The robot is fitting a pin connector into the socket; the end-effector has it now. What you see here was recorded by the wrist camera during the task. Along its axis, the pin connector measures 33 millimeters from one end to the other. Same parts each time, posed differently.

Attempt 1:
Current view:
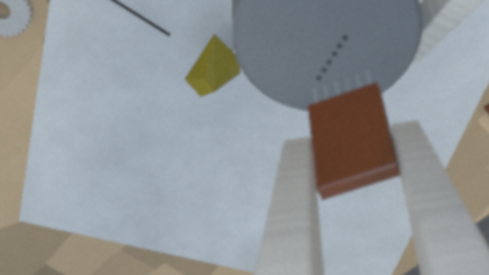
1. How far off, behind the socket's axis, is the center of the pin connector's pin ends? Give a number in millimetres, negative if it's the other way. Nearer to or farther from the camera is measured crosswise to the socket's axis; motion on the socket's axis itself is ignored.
-1.3
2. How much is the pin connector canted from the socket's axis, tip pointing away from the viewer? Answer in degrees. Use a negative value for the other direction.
-2
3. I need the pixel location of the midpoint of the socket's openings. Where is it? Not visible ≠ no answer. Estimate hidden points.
(332, 58)
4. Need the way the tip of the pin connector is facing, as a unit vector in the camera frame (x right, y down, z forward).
[-0.07, -0.61, 0.79]

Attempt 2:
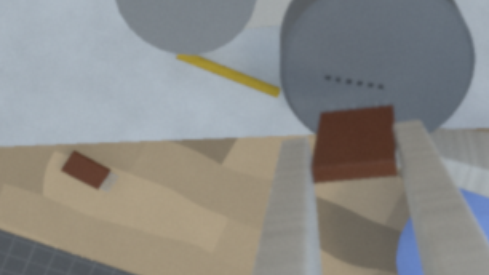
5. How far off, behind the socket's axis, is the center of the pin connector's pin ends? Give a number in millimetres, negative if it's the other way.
3.3
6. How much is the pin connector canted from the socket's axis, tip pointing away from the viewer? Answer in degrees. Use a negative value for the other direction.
10
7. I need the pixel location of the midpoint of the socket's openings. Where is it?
(354, 82)
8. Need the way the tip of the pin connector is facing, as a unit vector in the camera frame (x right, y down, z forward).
[0.09, -0.39, 0.92]
